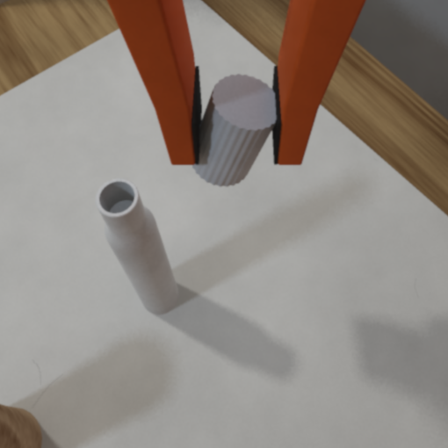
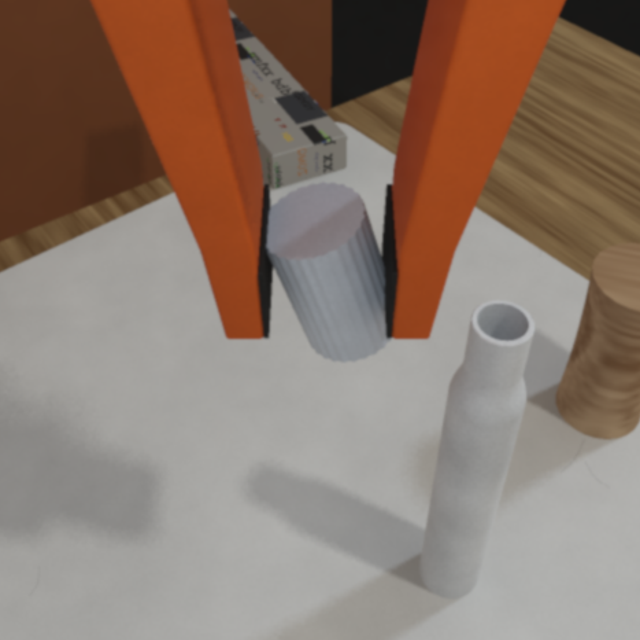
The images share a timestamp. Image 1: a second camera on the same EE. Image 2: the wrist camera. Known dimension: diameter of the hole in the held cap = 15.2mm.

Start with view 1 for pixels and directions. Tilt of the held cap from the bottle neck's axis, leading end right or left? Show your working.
Leading end at (220, 159)
30 mm back along its center line: (246, 102)
If it were straight, that would be at (217, 106)
The difference has a component of 29.3 px right
At about 3.54 px/mm, that's 29.3 / 3.54 = 8.3 mm
Its top leans asin(8.3 / 30) = 16° that way, so its leading end points left
Final answer: Left
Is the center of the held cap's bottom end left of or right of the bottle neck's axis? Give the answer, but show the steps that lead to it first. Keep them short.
Leading end at (220, 159), bottle neck at (117, 197)
Gap along the axis ≈ 8.8 mm
Pushed straight on, it lands at (221, 172)
Its miss has a component of 106.8 px right
Scale that way ≈ 3.02 px/mm
Offset = 106.8 / 3.02 = 35.4 mm
Final answer: Right
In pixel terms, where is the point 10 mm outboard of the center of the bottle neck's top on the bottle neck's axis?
(110, 183)
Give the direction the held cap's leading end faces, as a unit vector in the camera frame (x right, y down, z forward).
[-0.27, 0.57, 0.77]
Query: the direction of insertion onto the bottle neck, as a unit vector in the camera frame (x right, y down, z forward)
[0.00, 0.54, 0.84]
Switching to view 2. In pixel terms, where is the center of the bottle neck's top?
(502, 321)
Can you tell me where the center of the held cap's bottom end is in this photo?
(352, 323)
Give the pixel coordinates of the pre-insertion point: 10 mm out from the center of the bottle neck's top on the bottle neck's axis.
(509, 289)
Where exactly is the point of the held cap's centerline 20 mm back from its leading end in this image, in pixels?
(327, 259)
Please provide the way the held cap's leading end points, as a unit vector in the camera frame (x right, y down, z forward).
[0.27, 0.65, 0.71]
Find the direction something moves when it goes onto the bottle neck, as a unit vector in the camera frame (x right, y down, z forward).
[0.00, 0.72, 0.70]
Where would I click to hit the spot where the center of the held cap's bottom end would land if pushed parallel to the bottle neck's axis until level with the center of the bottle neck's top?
(351, 351)
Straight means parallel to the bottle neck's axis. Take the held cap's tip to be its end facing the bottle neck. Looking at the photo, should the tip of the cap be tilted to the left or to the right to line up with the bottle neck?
To the left.
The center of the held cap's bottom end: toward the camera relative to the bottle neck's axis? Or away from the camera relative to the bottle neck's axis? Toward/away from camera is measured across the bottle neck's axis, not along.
Toward
